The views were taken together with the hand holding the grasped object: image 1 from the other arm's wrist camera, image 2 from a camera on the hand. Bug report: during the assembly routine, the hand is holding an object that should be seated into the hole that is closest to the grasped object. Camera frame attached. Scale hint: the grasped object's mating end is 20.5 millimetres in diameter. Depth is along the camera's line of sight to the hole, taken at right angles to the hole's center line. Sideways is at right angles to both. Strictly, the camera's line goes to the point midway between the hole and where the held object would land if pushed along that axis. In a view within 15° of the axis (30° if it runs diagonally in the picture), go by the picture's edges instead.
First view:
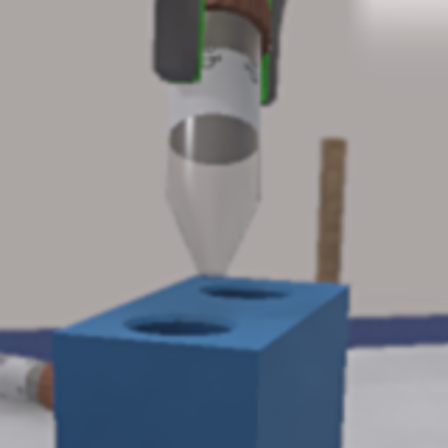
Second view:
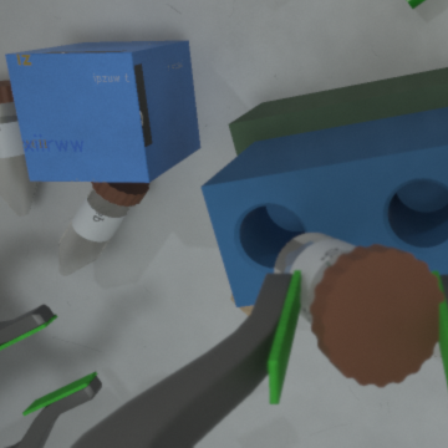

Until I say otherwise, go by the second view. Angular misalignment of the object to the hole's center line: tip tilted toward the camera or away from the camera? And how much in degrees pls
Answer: Away, 30°
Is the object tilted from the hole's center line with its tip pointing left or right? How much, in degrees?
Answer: Left, 16°
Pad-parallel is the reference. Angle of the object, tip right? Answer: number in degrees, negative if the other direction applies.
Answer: -23
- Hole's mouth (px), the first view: [181, 324]
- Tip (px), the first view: [211, 275]
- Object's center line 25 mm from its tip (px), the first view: [213, 172]
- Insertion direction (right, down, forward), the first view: [-0.02, 0.96, 0.29]
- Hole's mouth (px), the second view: [271, 239]
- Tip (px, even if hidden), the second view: [293, 259]
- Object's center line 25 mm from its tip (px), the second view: [319, 275]
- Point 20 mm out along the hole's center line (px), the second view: [250, 269]
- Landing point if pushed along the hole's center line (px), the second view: [301, 245]
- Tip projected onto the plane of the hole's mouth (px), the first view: [211, 318]
